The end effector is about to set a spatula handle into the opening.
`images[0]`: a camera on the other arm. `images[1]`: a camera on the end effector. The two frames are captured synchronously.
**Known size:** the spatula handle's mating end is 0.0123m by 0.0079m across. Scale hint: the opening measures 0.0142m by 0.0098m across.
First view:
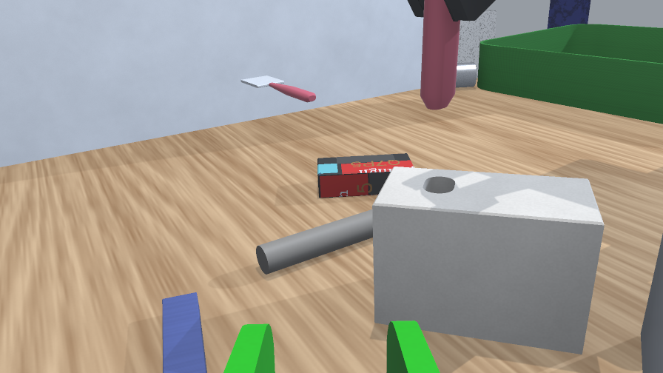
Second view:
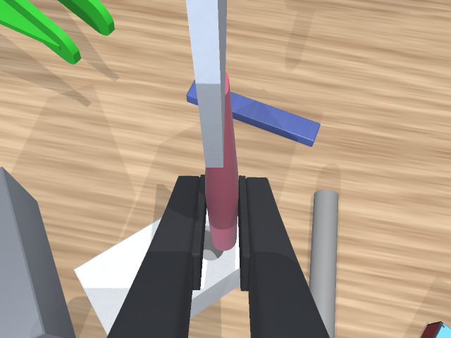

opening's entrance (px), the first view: [439, 184]
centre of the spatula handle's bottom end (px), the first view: [437, 106]
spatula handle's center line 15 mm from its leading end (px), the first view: [439, 59]
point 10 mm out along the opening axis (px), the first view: [440, 155]
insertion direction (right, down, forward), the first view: [0.05, 0.92, 0.39]
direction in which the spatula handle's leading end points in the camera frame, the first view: [0.03, 0.90, 0.42]
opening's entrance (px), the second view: [207, 242]
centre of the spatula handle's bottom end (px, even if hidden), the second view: [224, 235]
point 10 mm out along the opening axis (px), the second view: [207, 234]
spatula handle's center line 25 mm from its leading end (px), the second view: [223, 207]
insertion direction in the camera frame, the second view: [-0.03, 0.43, 0.90]
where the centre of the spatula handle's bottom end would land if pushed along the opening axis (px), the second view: [222, 254]
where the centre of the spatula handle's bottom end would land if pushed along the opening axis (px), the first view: [434, 176]
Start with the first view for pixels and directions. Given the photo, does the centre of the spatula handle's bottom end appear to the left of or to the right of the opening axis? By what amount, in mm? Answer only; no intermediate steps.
1.5 mm left
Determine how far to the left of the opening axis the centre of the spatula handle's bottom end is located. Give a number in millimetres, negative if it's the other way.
1.5
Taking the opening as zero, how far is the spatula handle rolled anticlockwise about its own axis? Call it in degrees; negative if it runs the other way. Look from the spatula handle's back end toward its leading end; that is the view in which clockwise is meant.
-35
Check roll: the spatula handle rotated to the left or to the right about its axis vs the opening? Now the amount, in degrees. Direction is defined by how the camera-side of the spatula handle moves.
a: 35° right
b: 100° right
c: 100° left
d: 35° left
d
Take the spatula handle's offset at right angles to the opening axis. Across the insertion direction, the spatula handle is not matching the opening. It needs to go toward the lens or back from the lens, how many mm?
Toward the lens, 6.9 mm.
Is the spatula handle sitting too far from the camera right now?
Yes
